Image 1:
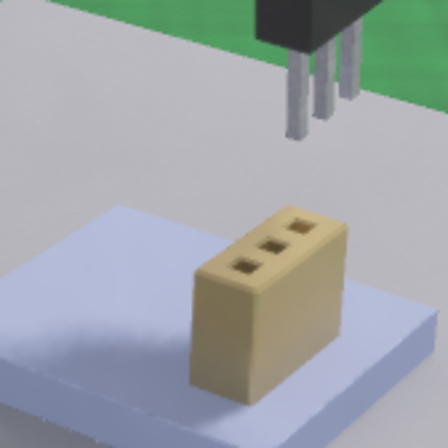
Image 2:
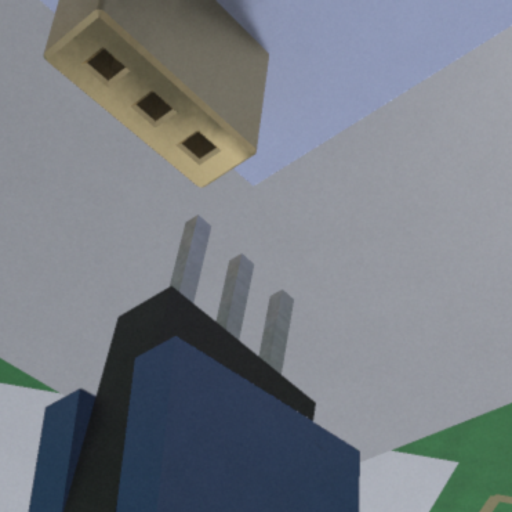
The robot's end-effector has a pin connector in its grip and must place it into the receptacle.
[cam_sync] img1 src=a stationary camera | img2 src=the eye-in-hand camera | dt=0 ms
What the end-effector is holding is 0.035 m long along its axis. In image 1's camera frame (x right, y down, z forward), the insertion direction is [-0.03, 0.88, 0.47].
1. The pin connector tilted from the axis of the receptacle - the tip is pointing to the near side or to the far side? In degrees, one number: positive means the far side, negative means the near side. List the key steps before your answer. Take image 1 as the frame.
If it were straight, the pin connector would be seen about 66° from end-on
It's seen about 62° from end-on
Its rear end leans 66 - 62 = 4° to the near side, so its tip points to the far side
Final answer: 4
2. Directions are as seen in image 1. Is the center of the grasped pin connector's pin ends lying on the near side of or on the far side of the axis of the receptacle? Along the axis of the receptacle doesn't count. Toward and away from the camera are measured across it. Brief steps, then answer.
Image 1: tip at (323, 115), receptacle at (272, 245)
Image 2: tip at (241, 262), receptacle at (153, 109)
Let g be the gap along the axis, d the offset away from image 1's camera, and s the offset to the right in image 1
s ≈ 4.1 mm
In image 1 it looks 13.0 mm out along the axis: 0.88 g + 0.47 d = 13.0
In image 2 it looks 9.5 mm across the axis (right is positive): 1.0 d - 0.06 s = 9.5
Solving: g = 9.6 mm, d = 9.7 mm
Final answer: far side
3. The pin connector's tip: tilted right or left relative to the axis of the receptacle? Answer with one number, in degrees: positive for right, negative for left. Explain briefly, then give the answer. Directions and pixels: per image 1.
Tip at (323, 115)
10 mm back along its center line: (326, 24)
If it were straight, that would be at (329, 21)
The difference has a component of 3.5 px left
At about 10.46 px/mm, that's 3.5 / 10.46 = 0.3 mm
Its rear end leans asin(0.3 / 10) = 2° that way, so its tip points right
Final answer: 2
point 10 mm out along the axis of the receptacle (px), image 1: (278, 152)
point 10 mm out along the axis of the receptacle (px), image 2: (136, 197)
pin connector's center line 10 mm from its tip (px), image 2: (223, 352)
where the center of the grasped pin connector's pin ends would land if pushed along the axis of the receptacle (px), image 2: (252, 180)
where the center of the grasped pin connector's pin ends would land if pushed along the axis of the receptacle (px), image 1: (317, 202)
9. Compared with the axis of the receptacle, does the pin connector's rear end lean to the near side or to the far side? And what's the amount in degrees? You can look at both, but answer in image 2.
2 deg to the near side
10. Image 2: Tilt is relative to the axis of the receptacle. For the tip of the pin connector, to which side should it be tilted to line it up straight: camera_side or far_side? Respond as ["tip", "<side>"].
["tip", "camera_side"]
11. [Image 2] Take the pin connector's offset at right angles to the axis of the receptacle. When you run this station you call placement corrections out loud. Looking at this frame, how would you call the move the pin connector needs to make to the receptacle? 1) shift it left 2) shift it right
1
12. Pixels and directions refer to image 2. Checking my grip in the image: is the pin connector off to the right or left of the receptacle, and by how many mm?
Right, 9.2 mm
